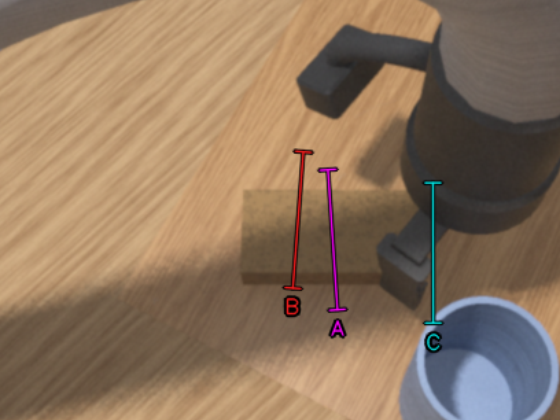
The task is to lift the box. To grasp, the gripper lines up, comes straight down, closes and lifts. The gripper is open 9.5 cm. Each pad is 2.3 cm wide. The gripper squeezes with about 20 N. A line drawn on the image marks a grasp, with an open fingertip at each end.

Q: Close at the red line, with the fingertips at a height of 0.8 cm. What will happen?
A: It's held firmly, and lifts cleanly.
